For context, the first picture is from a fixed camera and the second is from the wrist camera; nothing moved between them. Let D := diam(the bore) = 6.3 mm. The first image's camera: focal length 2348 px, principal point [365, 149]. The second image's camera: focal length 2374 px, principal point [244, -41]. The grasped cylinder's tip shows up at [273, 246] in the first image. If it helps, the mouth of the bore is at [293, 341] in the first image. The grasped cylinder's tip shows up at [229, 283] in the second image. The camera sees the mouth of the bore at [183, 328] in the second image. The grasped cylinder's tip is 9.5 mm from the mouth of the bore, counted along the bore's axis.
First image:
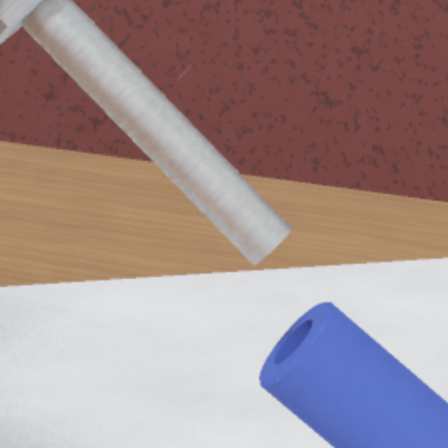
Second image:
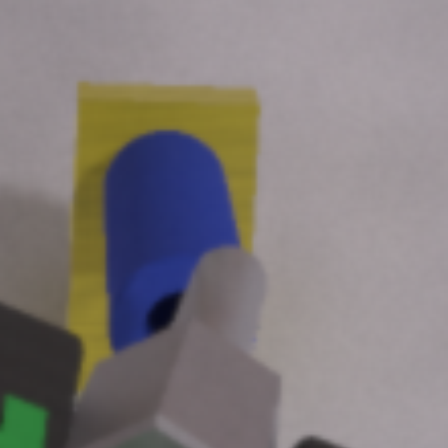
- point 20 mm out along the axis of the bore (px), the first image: [155, 224]
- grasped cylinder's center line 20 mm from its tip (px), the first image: [142, 112]
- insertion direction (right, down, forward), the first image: [0.73, 0.65, 0.22]
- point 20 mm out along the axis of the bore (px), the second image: [195, 420]
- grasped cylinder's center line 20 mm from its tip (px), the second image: [207, 352]
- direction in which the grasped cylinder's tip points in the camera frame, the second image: [0.07, -0.09, 0.99]
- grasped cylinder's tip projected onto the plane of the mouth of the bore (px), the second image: [222, 246]
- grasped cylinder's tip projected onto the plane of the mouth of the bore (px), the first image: [338, 302]
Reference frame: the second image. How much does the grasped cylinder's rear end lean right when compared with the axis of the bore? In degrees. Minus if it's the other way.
-6.9
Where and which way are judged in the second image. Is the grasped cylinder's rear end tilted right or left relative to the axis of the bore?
left
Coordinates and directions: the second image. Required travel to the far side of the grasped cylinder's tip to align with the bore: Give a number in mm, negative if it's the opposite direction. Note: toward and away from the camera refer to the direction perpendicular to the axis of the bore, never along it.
6.2
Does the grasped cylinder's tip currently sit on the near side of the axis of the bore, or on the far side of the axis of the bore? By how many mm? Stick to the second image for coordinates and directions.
6.2 mm to the near side
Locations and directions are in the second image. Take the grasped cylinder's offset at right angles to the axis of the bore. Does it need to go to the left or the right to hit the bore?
left
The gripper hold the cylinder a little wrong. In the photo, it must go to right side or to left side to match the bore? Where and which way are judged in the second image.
Left side
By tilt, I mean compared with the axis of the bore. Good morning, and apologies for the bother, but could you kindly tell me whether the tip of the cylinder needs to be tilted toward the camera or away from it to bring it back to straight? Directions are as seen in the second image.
Toward
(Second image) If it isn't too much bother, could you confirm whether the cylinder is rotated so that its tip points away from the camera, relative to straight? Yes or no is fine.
Yes
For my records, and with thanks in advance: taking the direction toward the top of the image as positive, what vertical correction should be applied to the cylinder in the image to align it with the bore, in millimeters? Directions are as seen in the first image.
-6.4 mm
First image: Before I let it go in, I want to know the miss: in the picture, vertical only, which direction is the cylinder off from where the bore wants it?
Up
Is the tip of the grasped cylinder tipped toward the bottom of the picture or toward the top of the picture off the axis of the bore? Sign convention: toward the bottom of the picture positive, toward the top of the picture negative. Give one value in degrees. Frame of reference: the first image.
5.3
